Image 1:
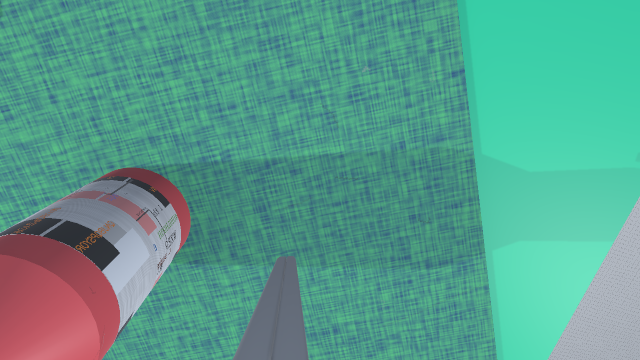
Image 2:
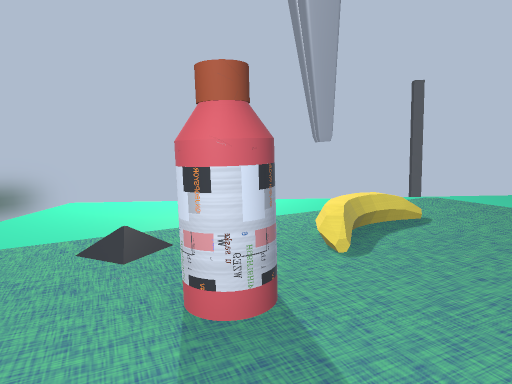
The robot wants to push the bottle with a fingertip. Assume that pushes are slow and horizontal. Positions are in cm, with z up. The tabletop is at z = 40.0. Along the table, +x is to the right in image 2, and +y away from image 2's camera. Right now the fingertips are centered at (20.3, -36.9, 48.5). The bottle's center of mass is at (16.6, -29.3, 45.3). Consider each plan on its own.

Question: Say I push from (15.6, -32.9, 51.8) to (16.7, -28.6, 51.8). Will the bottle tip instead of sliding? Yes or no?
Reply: Yes

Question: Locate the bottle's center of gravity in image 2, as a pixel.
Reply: (227, 204)

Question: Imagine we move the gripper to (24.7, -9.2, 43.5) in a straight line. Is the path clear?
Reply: Yes.
